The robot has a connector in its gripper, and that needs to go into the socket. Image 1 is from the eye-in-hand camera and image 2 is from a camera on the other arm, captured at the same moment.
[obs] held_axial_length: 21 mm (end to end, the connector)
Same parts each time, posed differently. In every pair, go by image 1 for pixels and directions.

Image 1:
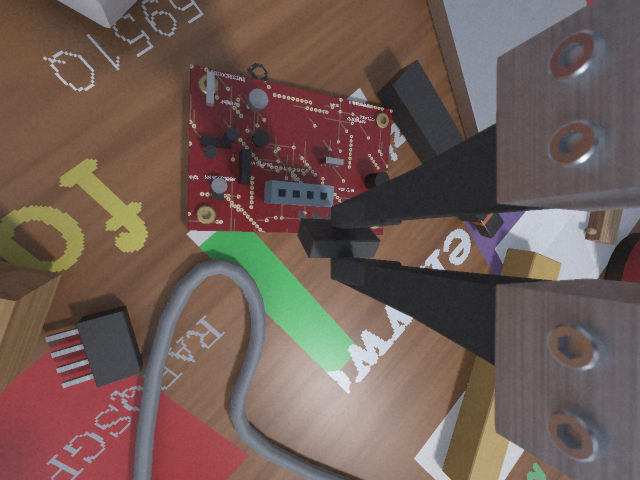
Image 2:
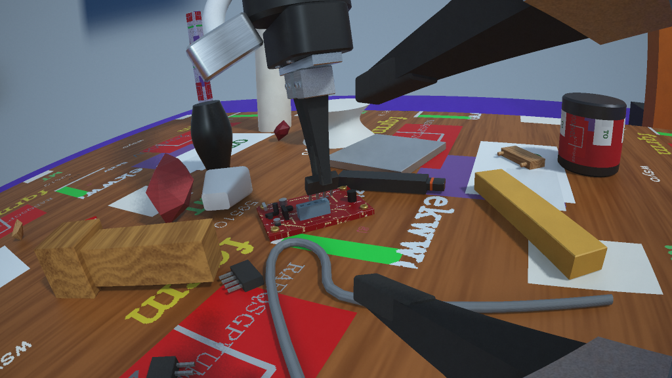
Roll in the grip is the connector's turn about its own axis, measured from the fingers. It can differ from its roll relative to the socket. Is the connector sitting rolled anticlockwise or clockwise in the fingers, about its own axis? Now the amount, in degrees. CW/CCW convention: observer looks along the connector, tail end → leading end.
0°

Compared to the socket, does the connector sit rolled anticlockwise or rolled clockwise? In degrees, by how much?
0°

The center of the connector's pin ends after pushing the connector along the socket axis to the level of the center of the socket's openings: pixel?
(315, 213)

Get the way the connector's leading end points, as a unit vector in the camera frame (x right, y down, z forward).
[-0.33, -0.55, 0.77]

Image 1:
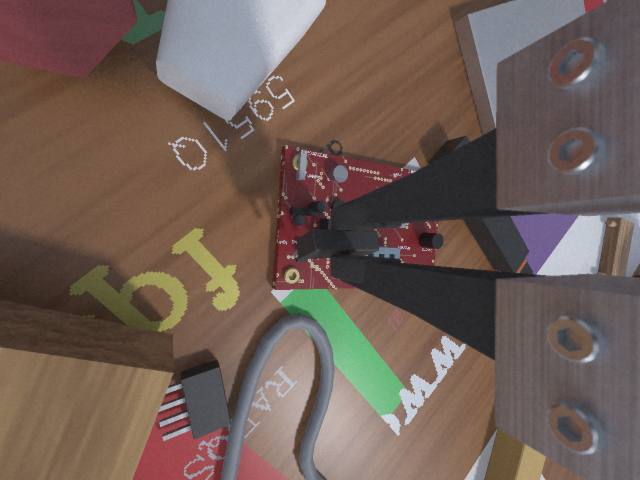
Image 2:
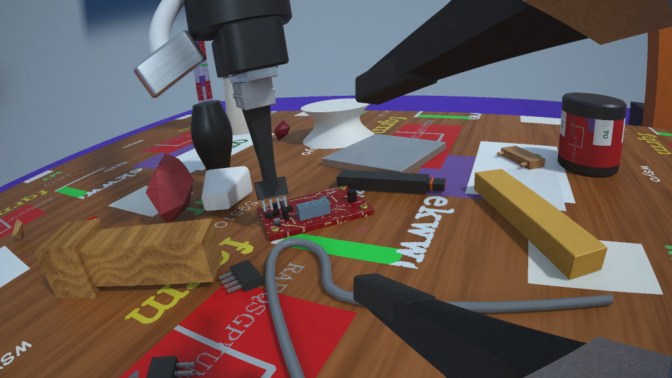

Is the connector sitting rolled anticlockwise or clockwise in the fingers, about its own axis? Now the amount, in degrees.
0°

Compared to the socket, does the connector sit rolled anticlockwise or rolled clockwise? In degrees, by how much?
2° anticlockwise

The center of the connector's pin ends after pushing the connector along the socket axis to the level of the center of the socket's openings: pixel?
(313, 253)

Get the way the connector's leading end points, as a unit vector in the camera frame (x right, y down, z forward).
[-0.45, 0.24, 0.86]

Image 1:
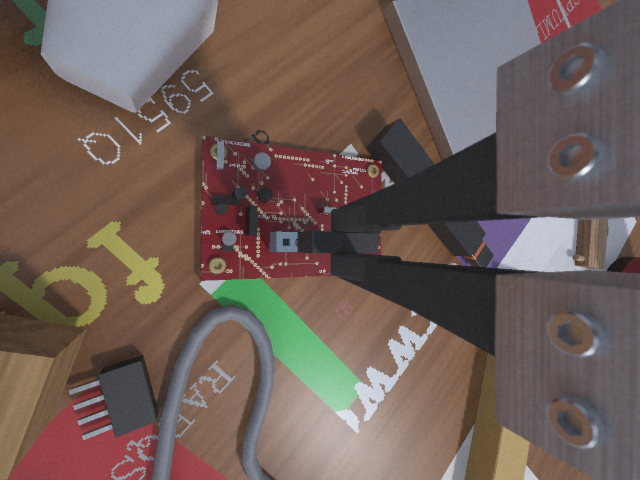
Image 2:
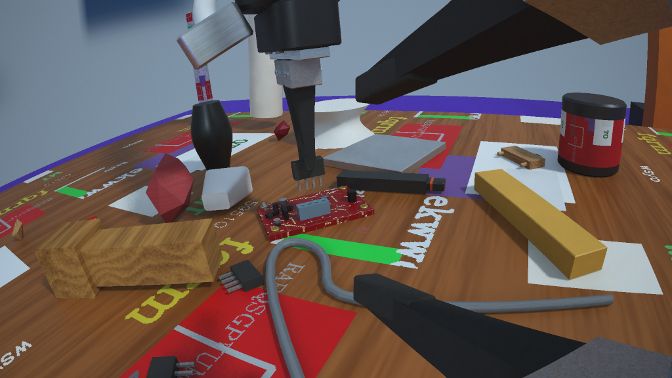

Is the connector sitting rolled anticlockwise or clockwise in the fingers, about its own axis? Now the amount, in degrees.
0°

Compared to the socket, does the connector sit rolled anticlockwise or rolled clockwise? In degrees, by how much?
0°

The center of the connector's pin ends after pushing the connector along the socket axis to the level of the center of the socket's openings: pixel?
(305, 242)

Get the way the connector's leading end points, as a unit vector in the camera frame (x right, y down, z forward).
[-0.41, 0.00, 0.91]

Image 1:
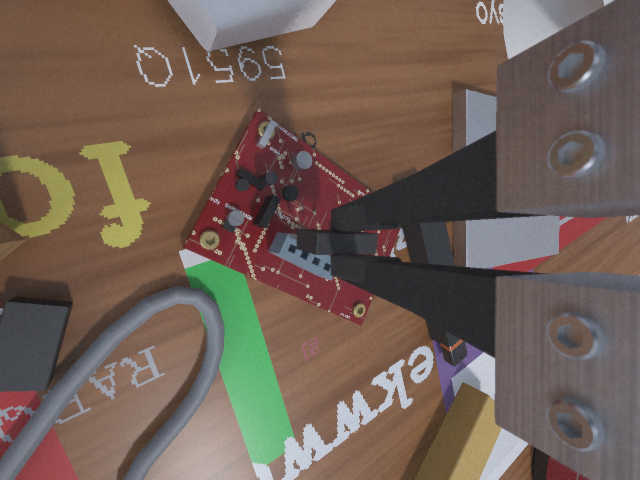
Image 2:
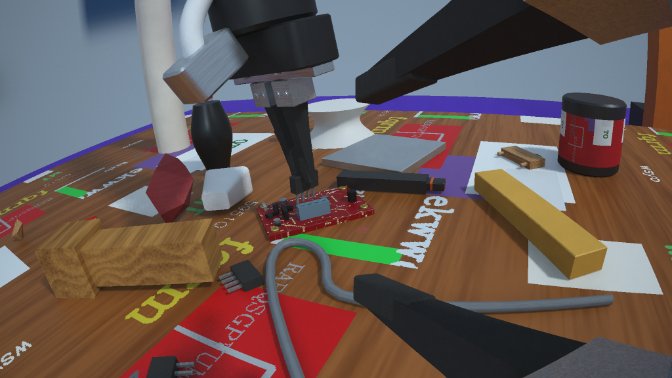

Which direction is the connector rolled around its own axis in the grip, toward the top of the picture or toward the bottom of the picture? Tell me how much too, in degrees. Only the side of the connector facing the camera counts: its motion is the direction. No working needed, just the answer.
0°

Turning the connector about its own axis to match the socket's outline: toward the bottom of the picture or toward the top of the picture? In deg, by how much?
25° up

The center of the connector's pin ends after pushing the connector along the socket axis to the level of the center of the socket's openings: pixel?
(312, 236)

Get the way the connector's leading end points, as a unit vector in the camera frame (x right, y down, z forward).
[-0.52, -0.11, 0.84]

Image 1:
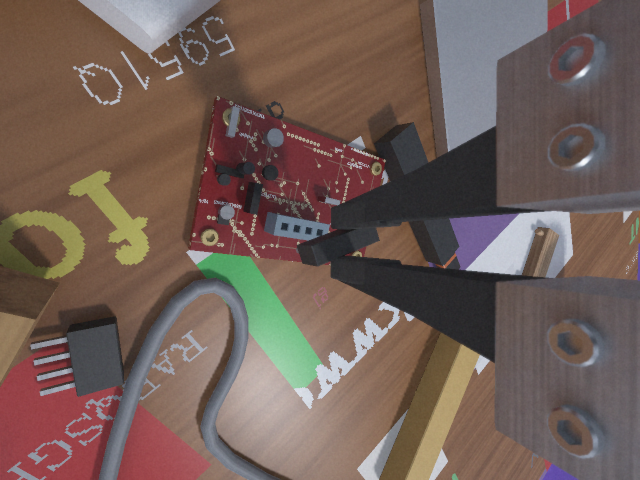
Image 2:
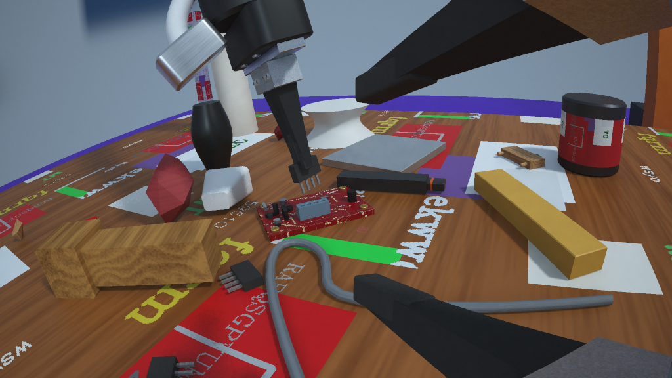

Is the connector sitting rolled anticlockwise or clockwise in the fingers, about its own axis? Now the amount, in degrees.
20° anticlockwise

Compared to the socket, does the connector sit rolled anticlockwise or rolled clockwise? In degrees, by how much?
28° anticlockwise

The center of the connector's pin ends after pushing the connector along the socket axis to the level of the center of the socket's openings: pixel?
(301, 236)

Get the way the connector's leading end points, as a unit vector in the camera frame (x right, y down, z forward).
[-0.41, 0.00, 0.91]

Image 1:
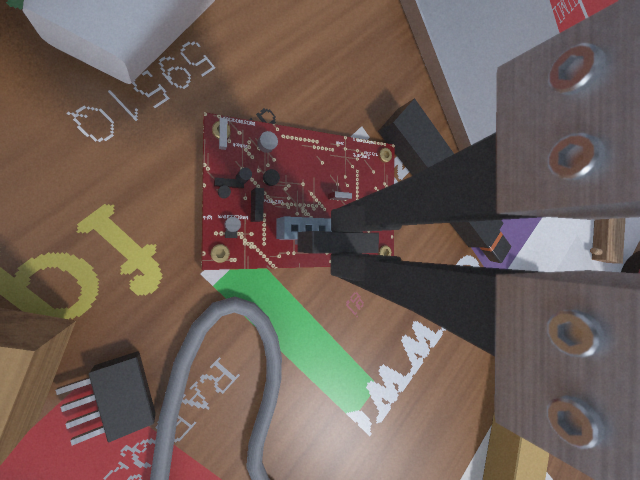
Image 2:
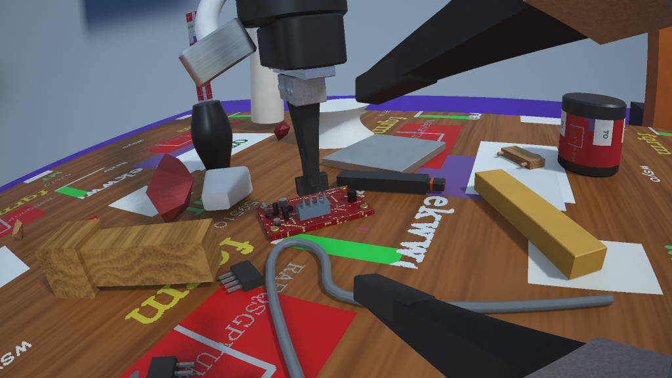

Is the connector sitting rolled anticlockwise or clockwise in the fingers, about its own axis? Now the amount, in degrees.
0°

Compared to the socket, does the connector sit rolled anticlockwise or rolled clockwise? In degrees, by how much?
0°

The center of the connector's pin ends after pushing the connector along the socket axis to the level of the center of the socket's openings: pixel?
(316, 242)

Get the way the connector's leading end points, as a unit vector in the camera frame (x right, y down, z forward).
[-0.41, 0.00, 0.91]
